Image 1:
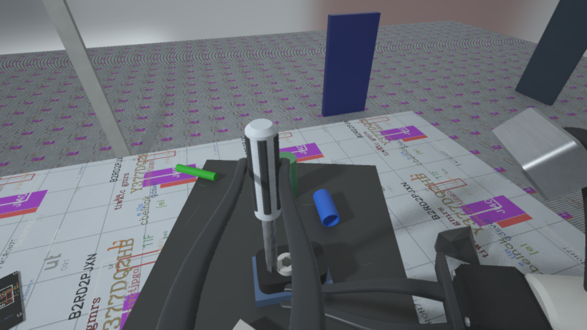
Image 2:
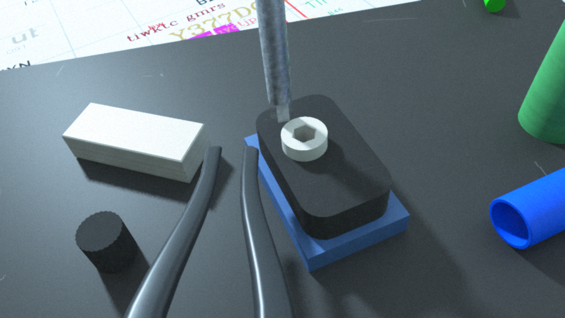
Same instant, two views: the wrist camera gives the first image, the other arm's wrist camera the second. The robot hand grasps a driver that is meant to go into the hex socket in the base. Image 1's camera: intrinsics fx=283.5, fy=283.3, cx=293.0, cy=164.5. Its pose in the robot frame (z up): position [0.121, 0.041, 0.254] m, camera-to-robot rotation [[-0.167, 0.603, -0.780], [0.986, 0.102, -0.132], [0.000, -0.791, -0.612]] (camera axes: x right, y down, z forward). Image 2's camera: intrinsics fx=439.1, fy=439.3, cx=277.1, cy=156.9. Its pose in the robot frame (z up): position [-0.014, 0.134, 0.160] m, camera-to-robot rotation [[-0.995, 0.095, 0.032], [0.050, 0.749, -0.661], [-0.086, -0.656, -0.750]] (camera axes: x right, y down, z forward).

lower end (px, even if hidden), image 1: (272, 268)
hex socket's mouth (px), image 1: (286, 261)
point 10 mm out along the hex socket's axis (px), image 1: (286, 255)
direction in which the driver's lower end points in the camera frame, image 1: [0.00, 0.79, 0.61]
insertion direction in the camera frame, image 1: [0.00, 0.79, 0.61]
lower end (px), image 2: (282, 115)
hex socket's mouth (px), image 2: (304, 132)
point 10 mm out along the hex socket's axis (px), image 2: (303, 114)
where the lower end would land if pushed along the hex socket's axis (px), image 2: (282, 116)
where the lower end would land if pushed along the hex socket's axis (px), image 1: (272, 268)

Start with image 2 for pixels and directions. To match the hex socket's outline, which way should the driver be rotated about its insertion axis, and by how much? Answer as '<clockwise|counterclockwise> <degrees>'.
counterclockwise 12.3

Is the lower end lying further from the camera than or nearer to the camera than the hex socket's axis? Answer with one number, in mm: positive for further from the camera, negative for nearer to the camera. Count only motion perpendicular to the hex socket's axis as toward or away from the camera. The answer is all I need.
11

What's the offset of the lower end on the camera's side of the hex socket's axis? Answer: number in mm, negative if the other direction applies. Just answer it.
-11

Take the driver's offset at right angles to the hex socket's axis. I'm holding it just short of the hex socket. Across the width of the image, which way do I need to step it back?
To the right.

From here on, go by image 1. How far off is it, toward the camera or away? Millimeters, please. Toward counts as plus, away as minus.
+5 mm

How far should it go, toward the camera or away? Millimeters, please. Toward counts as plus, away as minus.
-5 mm
